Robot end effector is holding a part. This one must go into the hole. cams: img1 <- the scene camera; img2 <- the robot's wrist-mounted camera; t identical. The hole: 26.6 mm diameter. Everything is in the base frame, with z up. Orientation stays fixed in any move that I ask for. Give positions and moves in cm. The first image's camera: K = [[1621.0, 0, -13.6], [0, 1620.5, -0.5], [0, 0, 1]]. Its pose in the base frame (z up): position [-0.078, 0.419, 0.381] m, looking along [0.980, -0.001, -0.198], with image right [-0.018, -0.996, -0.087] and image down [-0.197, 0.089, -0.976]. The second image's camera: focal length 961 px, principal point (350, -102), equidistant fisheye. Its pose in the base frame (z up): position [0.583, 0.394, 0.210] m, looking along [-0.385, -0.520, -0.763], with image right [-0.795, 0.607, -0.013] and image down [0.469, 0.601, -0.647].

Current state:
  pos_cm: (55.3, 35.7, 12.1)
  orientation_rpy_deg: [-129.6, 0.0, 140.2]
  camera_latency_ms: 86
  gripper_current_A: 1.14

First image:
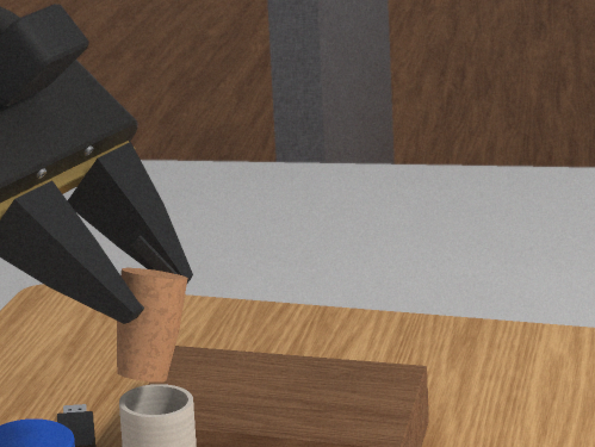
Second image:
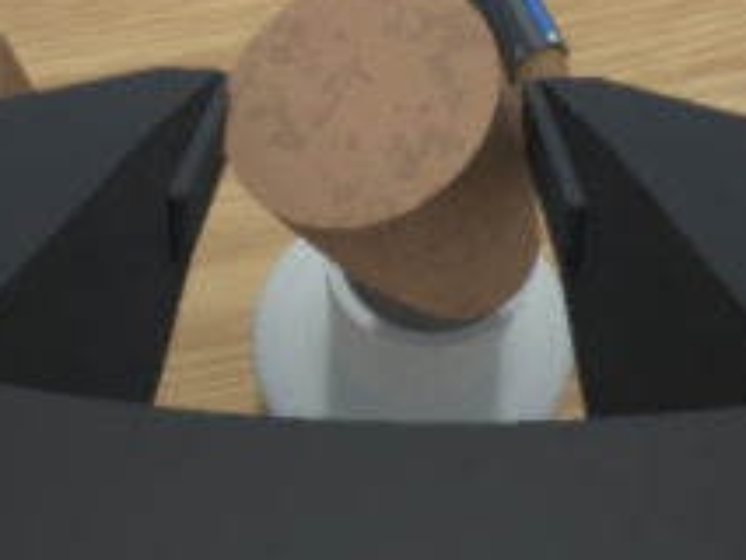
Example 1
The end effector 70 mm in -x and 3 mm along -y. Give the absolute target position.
(48.3, 35.4, 12.1)

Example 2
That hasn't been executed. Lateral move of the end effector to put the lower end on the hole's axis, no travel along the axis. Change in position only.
(0.0, -0.5, 0.0)

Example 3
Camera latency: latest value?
86 ms
